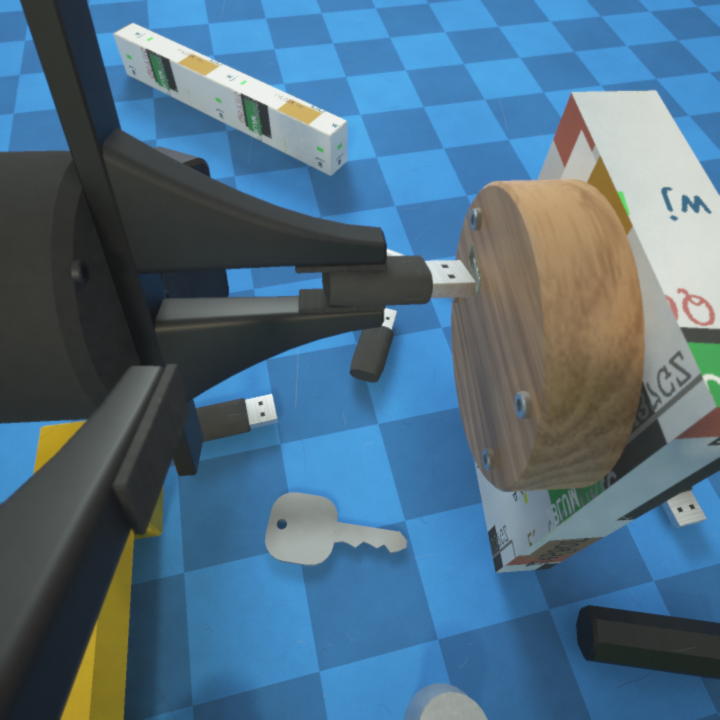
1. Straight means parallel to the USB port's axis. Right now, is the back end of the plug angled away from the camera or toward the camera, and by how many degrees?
Toward the camera, 9 degrees

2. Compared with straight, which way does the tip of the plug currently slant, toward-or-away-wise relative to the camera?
Away from the camera

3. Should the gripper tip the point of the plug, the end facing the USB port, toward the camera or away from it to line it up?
Toward the camera

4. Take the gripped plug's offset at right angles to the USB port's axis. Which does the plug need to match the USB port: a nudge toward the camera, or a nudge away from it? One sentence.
It needs a nudge away from the camera.

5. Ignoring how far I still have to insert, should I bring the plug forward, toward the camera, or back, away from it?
I should bring it back.

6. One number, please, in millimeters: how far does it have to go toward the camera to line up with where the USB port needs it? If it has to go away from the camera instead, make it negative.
-2 mm

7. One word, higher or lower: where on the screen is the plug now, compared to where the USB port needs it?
lower

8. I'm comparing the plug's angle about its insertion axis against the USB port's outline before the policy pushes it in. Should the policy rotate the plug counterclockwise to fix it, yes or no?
No.

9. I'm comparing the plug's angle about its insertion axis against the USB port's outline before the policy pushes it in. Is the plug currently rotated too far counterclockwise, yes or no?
Yes.
